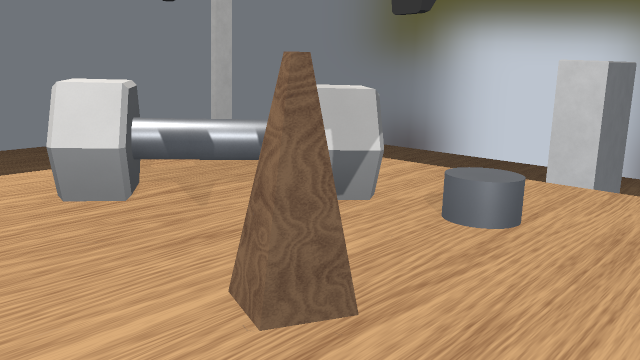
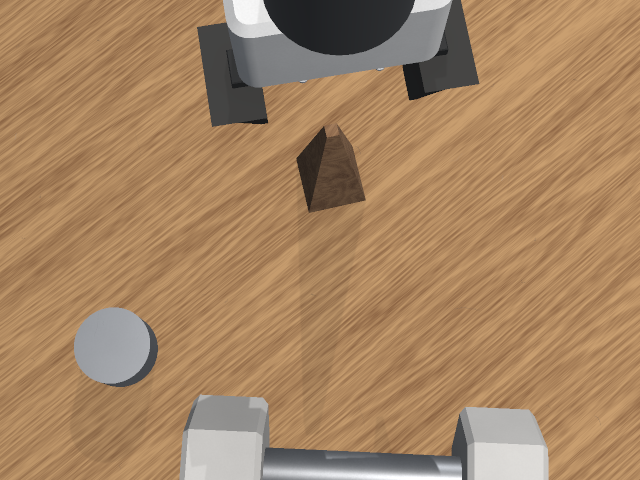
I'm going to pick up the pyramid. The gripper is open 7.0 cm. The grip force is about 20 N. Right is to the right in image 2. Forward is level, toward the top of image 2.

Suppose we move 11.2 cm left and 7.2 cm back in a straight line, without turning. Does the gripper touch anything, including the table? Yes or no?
No
